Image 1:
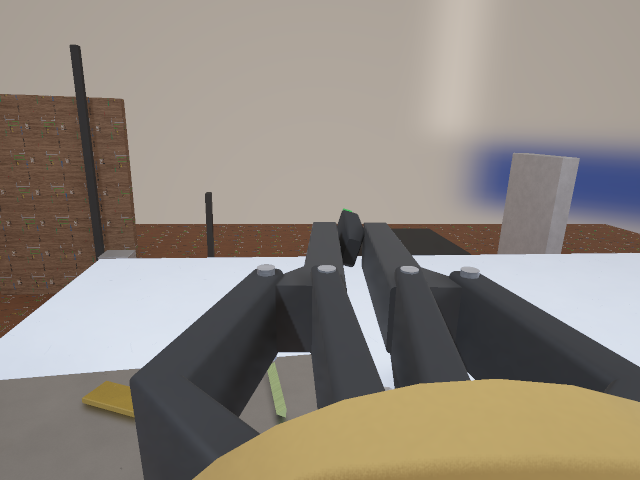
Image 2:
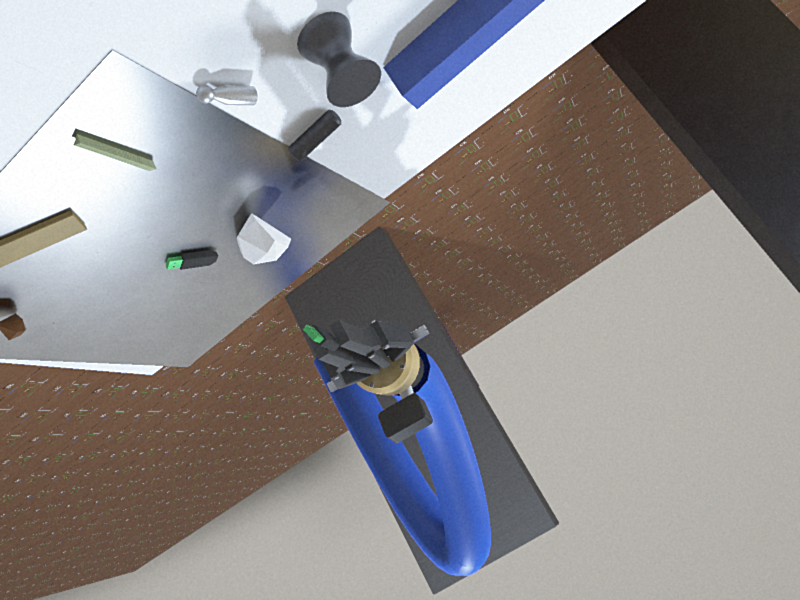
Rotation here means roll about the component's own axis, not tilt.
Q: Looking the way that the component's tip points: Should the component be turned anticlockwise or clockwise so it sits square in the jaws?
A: Anticlockwise
